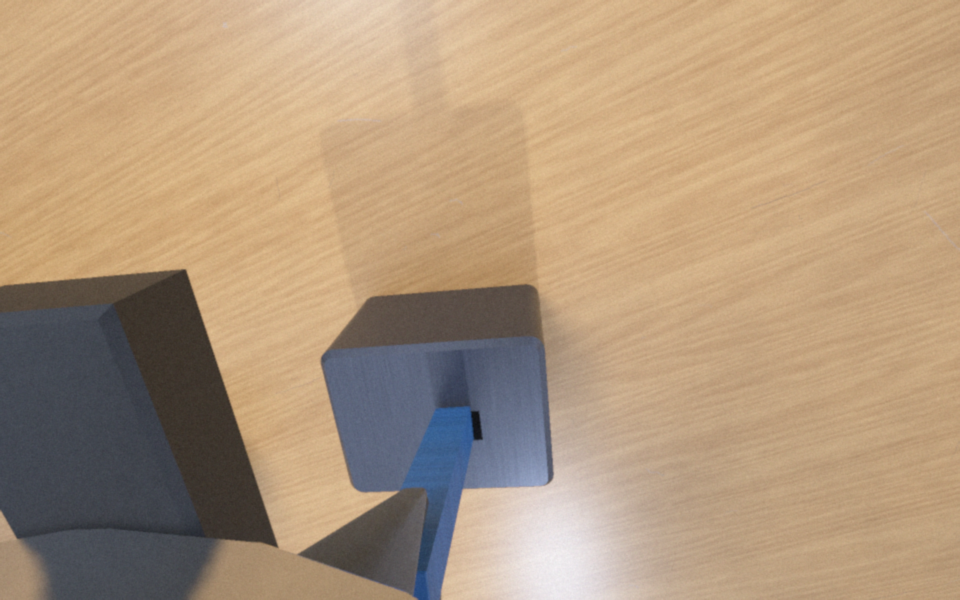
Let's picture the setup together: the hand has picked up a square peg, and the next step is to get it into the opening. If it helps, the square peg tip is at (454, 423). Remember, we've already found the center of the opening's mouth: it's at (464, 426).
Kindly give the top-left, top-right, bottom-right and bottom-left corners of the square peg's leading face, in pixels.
(435, 408), (470, 406), (473, 438), (439, 440)
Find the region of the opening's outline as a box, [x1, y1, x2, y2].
[444, 410, 483, 441]
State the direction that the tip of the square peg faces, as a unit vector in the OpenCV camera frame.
[0.08, -0.17, 0.98]
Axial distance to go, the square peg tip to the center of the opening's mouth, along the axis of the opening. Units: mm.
2.0 mm
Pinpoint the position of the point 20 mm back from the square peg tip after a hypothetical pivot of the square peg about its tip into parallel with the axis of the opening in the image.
(444, 471)
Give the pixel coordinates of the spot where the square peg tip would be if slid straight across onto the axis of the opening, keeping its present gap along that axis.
(463, 430)
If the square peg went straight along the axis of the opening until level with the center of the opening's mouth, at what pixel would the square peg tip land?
(455, 419)
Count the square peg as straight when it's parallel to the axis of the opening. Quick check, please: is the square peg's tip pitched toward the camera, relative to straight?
No
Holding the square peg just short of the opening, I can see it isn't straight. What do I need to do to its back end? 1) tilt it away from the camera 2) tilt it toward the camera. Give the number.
1
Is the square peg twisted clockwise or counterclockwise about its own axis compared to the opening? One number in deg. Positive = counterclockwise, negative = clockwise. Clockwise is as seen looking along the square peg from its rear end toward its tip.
0
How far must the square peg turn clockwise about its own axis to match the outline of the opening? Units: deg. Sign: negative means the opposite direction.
0
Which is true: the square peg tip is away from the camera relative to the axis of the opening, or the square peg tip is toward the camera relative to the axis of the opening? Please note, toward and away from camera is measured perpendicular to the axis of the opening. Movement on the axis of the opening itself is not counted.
toward
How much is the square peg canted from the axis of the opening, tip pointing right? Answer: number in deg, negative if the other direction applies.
+2
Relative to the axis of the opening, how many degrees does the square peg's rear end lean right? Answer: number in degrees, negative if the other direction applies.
-2
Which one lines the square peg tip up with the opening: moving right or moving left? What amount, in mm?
right, 2.8 mm
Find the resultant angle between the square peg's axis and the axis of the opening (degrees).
11 deg
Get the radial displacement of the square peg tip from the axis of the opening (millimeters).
3.3 mm
